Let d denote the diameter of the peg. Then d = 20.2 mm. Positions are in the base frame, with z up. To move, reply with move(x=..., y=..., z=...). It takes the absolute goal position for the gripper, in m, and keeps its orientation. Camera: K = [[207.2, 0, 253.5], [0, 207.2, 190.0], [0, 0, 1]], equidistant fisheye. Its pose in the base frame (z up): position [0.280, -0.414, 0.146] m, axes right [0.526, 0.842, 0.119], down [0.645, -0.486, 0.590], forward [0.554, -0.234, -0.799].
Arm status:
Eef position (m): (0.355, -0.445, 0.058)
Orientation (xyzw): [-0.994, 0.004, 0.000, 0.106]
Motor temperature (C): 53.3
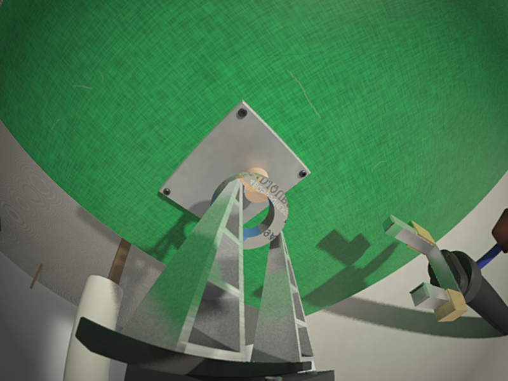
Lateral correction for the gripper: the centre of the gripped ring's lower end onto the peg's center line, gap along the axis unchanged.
move(x=0.367, y=-0.440, z=0.058)
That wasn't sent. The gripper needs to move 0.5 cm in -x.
move(x=0.350, y=-0.445, z=0.058)
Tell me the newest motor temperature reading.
53.3 C
